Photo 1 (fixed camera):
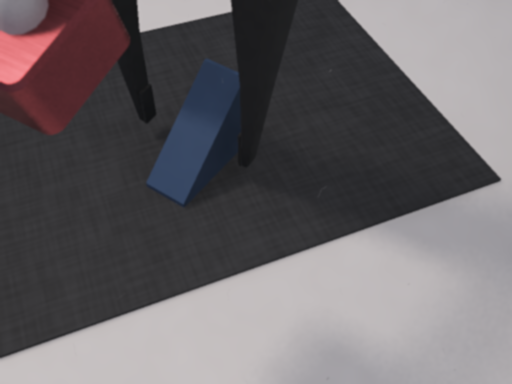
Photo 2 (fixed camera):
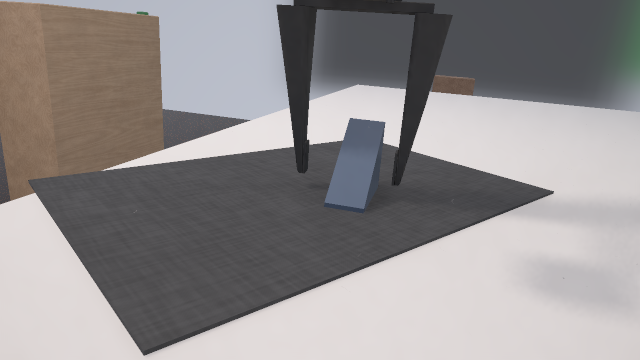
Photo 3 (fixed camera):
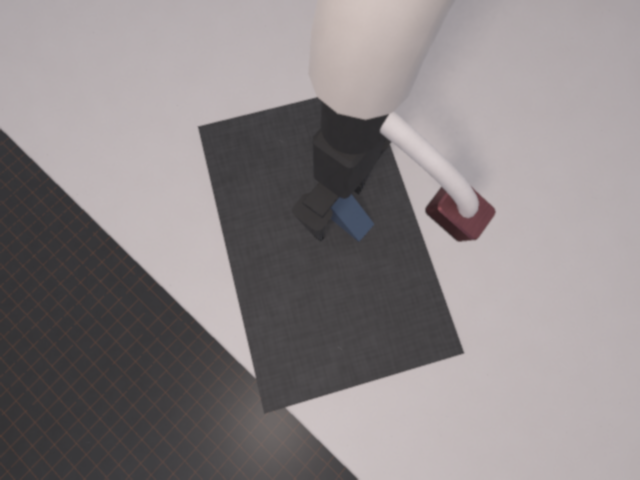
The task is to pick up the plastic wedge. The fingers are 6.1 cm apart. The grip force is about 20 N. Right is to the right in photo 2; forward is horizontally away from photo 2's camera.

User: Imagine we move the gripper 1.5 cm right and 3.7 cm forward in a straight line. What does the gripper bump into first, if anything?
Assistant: Nothing
